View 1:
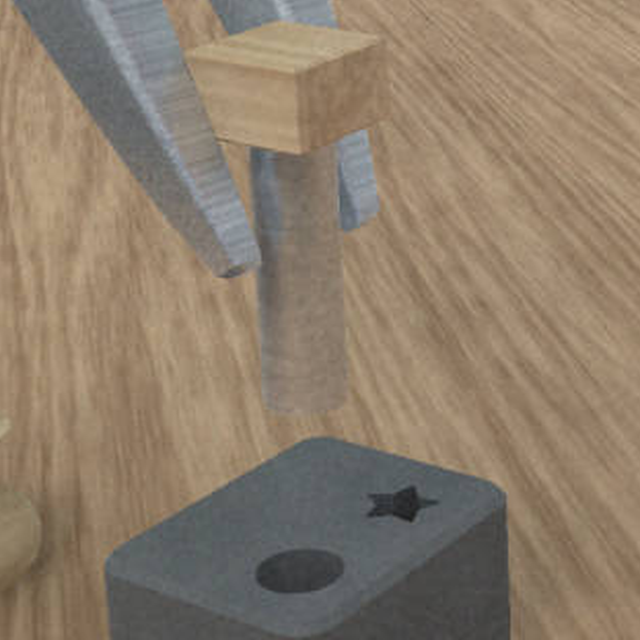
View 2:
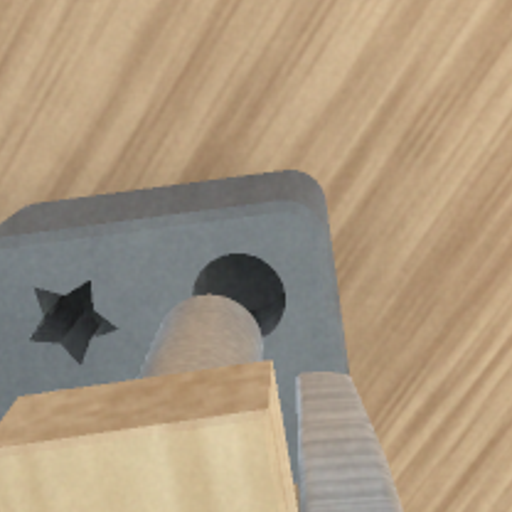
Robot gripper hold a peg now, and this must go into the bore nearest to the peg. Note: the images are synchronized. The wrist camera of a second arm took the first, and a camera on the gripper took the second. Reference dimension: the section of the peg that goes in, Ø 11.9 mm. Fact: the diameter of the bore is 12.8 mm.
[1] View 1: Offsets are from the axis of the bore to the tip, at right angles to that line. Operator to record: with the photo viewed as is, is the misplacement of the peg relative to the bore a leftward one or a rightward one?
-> Rightward
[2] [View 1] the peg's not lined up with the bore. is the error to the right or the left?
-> to the right
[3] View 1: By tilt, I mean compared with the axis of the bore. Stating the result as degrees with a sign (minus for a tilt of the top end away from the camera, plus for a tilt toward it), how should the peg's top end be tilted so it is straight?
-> -2.1°
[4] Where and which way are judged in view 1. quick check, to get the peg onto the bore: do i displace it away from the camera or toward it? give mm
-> away from the camera, 0.7 mm
